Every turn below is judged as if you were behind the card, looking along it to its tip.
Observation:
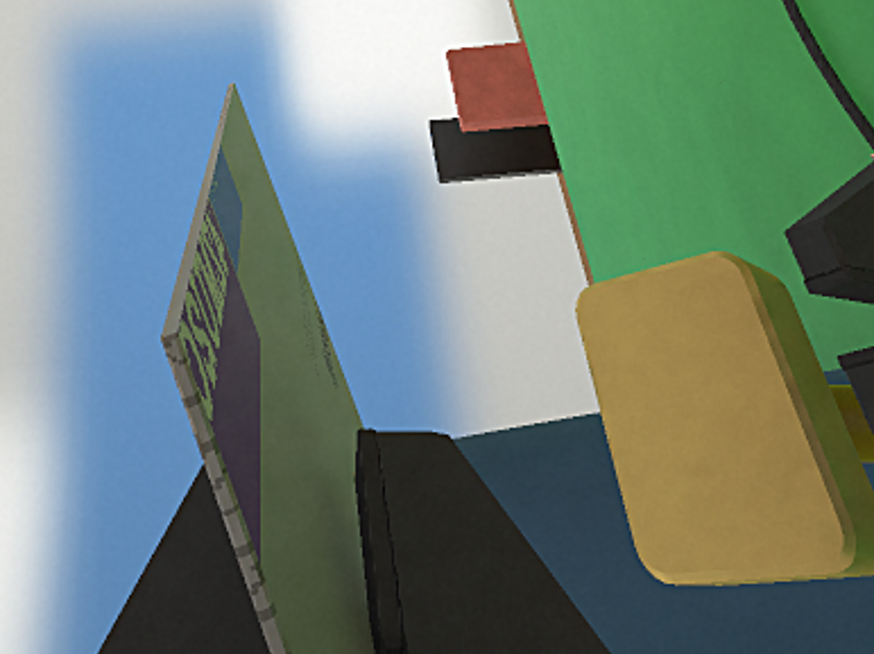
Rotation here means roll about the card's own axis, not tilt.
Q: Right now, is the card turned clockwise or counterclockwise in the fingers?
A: Counterclockwise
